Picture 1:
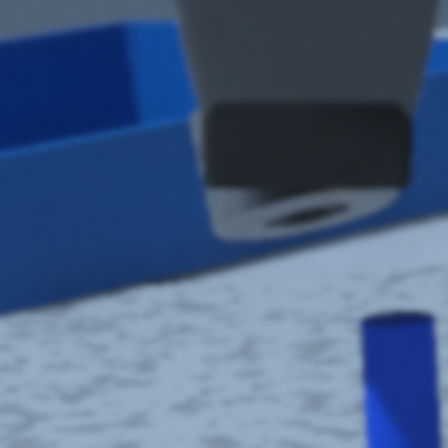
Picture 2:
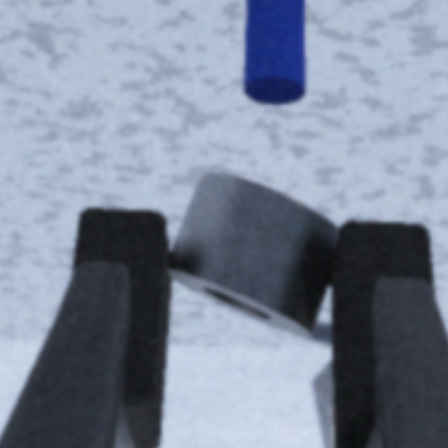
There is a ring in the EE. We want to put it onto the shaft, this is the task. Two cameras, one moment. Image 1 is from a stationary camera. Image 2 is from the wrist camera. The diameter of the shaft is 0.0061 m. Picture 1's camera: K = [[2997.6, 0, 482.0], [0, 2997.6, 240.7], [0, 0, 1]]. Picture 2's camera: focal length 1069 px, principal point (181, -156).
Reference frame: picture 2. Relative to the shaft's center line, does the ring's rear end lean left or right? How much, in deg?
20 degrees left

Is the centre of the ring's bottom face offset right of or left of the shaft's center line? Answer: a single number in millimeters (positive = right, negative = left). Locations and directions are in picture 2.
-0.1

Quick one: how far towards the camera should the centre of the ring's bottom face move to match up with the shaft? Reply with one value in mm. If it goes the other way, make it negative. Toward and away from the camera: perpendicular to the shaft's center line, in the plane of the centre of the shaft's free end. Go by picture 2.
6.6

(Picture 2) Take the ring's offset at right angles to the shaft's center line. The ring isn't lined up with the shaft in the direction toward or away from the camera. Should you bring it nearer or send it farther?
Nearer

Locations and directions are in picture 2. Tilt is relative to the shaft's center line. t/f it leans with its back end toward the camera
false
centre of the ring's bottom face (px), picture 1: (307, 216)
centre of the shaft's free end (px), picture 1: (397, 318)
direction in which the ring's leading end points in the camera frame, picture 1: [0.22, 0.96, -0.15]
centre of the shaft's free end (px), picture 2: (274, 91)
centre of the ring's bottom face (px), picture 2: (271, 204)
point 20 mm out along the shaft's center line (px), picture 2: (272, 306)
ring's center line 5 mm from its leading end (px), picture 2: (253, 255)
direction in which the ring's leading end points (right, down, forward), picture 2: [0.38, -0.81, 0.44]
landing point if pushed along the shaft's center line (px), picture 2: (272, 121)
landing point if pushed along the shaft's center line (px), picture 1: (314, 323)
